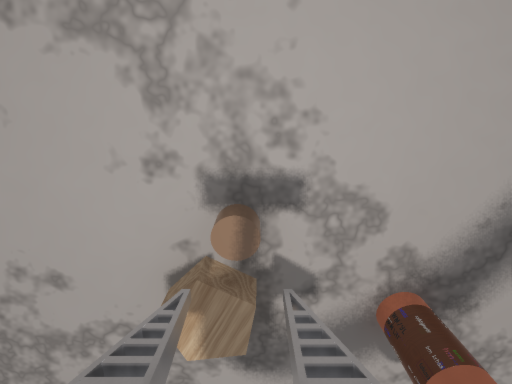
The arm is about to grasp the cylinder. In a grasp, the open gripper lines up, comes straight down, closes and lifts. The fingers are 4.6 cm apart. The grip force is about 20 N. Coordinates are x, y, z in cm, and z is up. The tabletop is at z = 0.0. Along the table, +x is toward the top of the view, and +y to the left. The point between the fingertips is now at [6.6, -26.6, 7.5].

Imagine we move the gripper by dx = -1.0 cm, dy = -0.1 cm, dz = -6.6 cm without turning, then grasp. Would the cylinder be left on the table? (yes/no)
yes

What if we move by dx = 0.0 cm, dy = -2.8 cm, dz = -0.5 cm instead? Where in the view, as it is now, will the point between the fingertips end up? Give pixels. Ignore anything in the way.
[291, 288]

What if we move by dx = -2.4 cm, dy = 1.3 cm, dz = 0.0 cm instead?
[213, 331]
